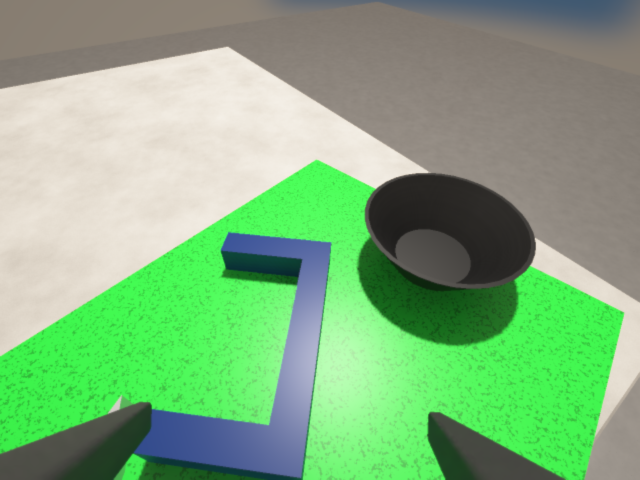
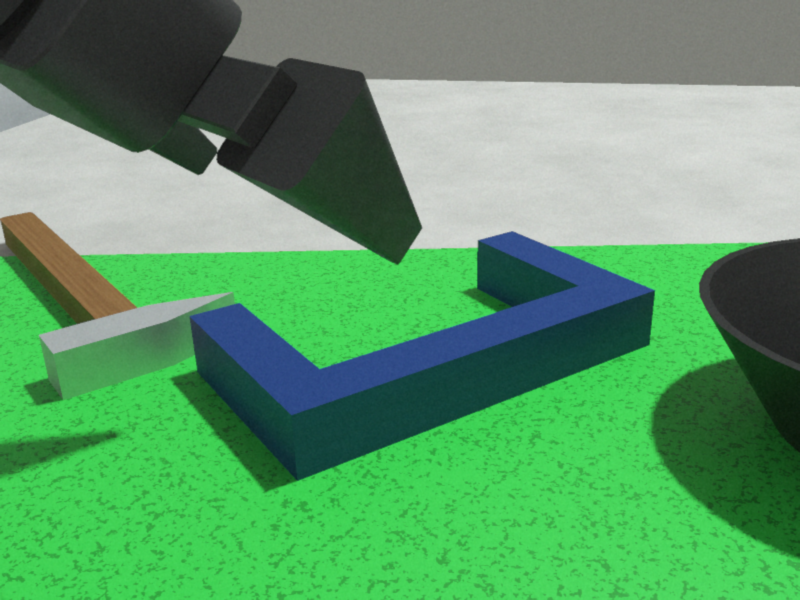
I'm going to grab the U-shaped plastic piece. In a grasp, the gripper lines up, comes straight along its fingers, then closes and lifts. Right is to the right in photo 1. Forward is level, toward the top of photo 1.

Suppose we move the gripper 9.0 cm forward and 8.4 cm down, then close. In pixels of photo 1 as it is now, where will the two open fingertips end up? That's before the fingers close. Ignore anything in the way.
(233, 317) and (371, 322)

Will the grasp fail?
No.
